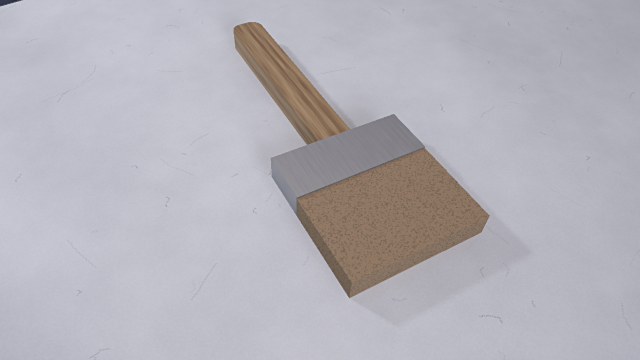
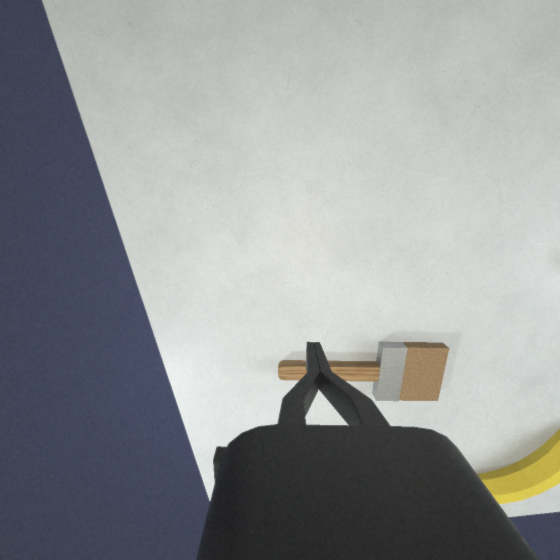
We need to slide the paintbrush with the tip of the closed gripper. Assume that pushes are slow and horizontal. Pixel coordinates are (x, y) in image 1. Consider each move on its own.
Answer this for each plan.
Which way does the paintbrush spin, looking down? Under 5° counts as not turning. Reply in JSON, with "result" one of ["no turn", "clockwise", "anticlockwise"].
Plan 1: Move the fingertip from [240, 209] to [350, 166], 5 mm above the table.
{"result": "anticlockwise"}
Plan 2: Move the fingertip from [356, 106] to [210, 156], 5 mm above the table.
{"result": "anticlockwise"}
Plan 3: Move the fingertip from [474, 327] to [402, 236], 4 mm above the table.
{"result": "no turn"}
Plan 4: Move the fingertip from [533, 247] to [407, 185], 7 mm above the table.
{"result": "no turn"}
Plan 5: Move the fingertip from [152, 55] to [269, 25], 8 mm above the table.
{"result": "clockwise"}
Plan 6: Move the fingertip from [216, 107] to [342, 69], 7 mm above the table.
{"result": "clockwise"}
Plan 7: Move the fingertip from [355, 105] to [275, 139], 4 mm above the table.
{"result": "anticlockwise"}
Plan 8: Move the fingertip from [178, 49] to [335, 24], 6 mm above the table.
{"result": "clockwise"}
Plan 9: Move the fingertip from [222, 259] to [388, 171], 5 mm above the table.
{"result": "anticlockwise"}
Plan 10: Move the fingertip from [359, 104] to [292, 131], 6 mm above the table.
{"result": "anticlockwise"}
